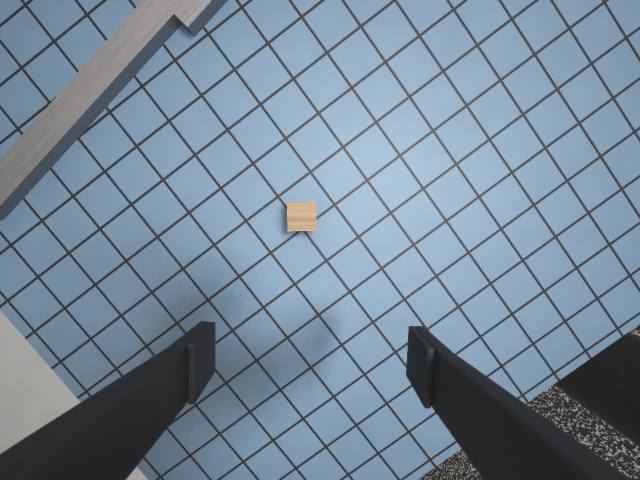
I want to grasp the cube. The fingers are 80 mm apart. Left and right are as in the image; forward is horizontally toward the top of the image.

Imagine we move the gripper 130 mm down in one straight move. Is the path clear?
No

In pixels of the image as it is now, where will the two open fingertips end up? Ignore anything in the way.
[265, 279] and [361, 282]

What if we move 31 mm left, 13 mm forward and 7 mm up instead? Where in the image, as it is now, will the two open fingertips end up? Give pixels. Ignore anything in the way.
[127, 322] and [334, 326]

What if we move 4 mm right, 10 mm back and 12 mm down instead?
[232, 357] and [406, 360]

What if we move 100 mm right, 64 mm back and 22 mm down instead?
[430, 449] and [585, 451]

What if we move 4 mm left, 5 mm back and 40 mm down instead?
[232, 324] and [378, 327]
